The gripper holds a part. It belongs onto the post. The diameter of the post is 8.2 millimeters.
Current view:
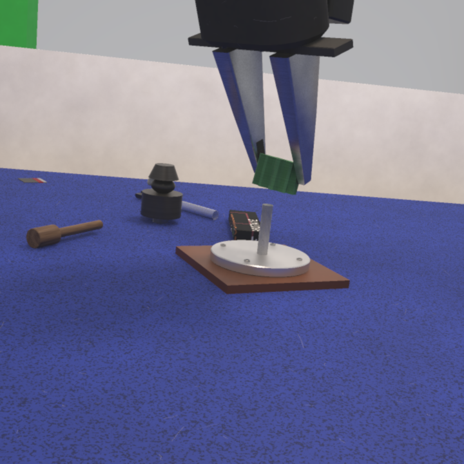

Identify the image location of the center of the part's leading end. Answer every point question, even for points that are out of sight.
(273, 188)
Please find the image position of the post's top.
(267, 204)
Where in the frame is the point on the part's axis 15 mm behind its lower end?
(278, 169)
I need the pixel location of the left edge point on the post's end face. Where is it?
(262, 204)
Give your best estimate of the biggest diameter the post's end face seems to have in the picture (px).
11 px
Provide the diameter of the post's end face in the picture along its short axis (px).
2 px
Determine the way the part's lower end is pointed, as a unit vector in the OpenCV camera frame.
[-0.26, 0.96, 0.14]
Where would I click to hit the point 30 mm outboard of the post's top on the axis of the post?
(272, 165)
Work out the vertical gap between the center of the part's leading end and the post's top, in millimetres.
13 mm
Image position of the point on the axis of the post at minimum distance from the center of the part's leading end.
(269, 188)
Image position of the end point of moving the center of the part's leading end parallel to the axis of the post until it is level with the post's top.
(271, 205)
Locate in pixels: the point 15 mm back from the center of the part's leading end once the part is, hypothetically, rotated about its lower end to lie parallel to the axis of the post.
(275, 169)
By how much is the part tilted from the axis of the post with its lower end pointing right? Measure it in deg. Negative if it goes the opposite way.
-9
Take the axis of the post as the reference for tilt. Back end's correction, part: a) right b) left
b
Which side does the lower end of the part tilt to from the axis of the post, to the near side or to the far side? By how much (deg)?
near side, 5°
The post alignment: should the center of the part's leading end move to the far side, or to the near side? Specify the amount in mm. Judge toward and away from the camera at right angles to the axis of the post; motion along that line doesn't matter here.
Unclear from this view: probably between 9 mm to the near side and 9 mm to the far side. A closer look or another angle would help.
